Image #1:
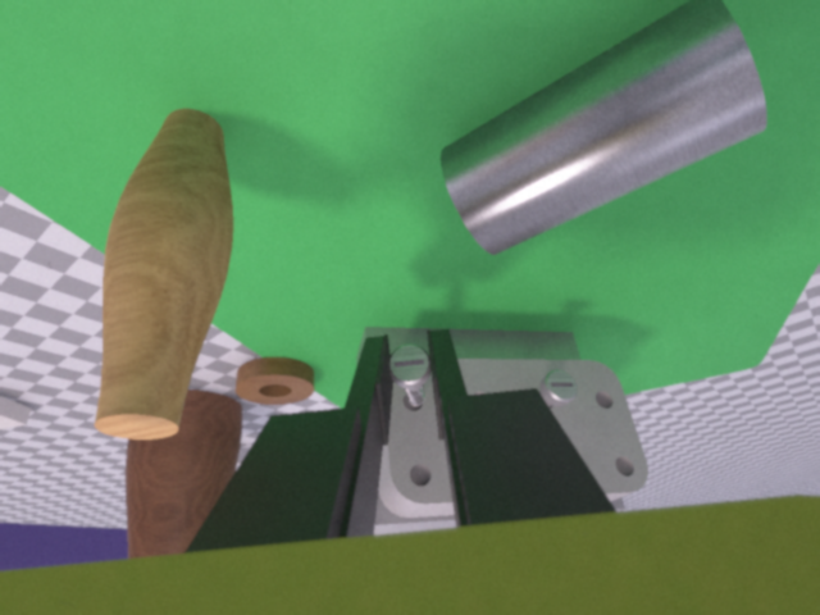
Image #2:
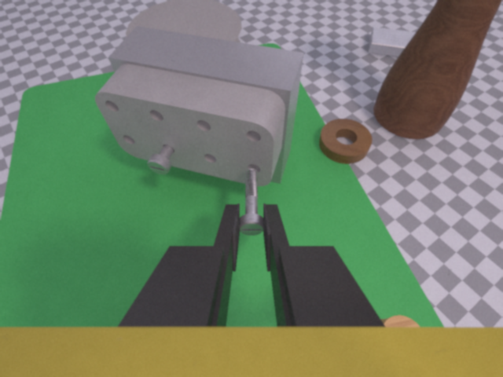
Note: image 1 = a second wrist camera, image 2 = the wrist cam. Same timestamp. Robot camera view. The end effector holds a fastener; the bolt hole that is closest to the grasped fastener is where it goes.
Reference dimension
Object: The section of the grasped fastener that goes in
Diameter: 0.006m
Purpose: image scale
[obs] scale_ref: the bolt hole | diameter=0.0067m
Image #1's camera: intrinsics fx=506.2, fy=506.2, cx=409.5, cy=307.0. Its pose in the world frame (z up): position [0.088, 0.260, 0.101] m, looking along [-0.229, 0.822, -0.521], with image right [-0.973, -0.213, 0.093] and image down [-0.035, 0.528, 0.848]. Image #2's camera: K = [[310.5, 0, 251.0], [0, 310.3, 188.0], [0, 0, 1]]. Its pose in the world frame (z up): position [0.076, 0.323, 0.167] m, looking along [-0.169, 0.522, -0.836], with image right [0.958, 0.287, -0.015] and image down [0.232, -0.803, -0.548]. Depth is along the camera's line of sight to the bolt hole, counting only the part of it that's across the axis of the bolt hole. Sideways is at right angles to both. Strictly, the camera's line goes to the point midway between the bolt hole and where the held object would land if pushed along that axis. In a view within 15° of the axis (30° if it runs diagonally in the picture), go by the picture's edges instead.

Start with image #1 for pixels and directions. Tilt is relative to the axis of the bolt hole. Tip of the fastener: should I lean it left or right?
Left.

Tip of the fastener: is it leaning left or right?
Right.

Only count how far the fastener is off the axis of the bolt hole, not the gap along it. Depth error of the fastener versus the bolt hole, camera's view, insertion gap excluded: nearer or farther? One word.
farther

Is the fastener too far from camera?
Yes
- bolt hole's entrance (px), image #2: (254, 168)
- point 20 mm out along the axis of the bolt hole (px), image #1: (427, 376)
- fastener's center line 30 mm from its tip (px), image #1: (410, 367)
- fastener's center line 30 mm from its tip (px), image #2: (251, 221)
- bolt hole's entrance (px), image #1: (413, 401)
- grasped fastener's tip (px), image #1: (416, 397)
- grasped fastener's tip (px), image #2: (251, 172)
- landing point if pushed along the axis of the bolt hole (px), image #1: (415, 399)
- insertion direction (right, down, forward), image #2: [0.29, -0.80, 0.52]

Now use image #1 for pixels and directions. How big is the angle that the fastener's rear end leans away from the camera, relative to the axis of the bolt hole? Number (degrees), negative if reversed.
-14

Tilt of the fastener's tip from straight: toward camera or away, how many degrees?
Away, 14°
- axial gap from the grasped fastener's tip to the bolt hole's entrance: 2 mm
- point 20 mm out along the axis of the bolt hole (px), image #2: (242, 200)
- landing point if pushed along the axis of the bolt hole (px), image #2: (252, 168)

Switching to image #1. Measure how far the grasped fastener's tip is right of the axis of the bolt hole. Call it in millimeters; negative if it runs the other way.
0
